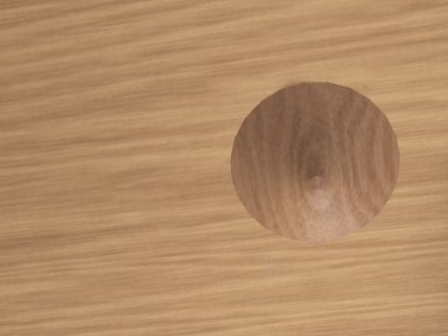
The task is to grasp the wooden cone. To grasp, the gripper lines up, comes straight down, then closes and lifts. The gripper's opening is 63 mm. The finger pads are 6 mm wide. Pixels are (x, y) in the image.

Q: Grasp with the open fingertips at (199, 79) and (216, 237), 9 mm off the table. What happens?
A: The fingers miss it, and close on air.
